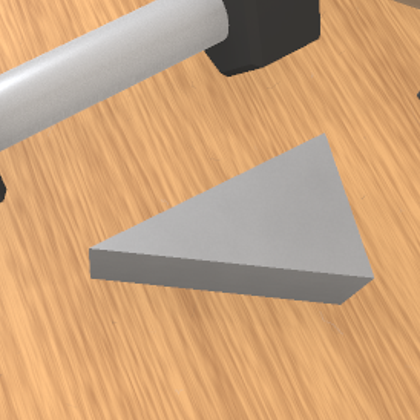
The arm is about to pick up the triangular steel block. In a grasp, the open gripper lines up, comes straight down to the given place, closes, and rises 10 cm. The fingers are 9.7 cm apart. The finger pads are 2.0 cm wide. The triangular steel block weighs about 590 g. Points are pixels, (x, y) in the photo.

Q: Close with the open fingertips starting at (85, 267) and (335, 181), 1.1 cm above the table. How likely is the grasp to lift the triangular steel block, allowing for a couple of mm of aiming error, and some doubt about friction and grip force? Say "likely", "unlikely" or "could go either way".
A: could go either way
